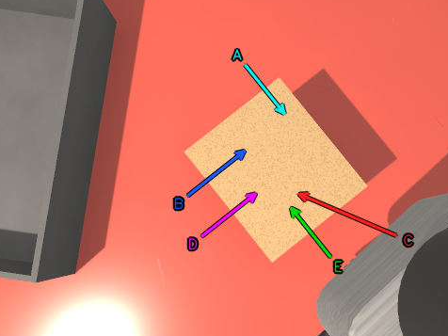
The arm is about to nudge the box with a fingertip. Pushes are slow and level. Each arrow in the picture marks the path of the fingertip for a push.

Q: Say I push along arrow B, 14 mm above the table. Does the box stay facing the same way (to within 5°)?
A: No
